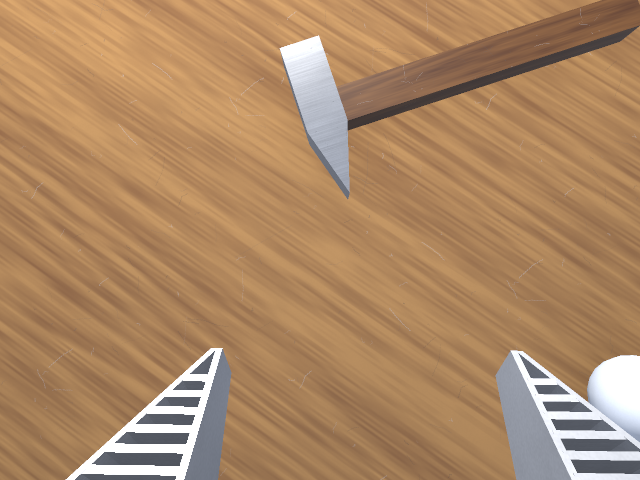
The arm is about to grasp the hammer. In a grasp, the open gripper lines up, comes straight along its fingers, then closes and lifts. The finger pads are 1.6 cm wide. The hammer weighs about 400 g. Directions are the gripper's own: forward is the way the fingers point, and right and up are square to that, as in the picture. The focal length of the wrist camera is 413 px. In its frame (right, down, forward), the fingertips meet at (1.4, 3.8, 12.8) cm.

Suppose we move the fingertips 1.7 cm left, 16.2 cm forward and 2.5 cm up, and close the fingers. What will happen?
The fingers miss it, and close on air.

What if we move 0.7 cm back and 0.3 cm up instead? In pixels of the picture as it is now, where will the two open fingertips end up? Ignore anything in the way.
(221, 379) and (512, 382)

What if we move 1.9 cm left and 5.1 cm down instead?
(201, 422) and (414, 425)

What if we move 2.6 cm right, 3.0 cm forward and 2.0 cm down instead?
(313, 316) and (531, 317)

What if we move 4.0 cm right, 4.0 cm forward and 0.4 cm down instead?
(349, 270) and (575, 270)
